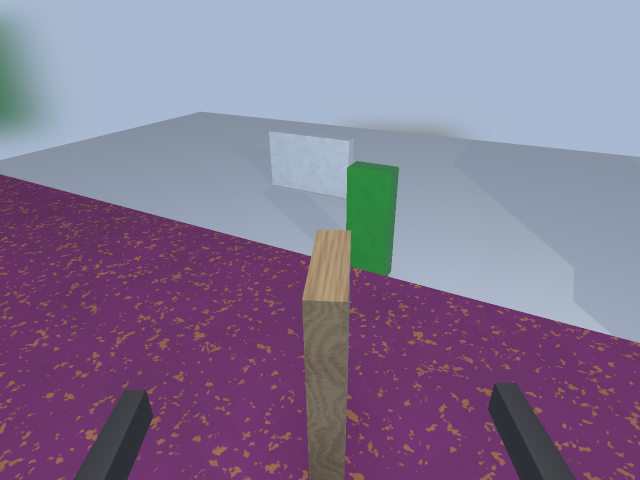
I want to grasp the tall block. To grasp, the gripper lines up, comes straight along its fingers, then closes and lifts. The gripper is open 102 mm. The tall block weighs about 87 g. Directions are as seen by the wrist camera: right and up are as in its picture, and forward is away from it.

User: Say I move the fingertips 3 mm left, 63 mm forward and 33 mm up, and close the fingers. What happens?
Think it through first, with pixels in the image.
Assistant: Open fingertips: (199, 275) and (425, 271)
Their height above the table: 118 mm
Way in: clear.
The fingers overlap it by 22 mm from their tips.
Width at the pads: 20 mm
Once gripped, the pads press on it head-on.
Weight: about 87 g
Center of mass: (330, 354)
The pads can hold that.
Answer: It's held firmly, and lifts cleanly.

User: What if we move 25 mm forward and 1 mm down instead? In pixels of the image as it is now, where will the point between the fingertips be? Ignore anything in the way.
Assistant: (320, 374)

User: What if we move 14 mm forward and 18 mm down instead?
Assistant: (320, 437)

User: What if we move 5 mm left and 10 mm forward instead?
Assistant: (306, 388)

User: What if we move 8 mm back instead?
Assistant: (320, 410)
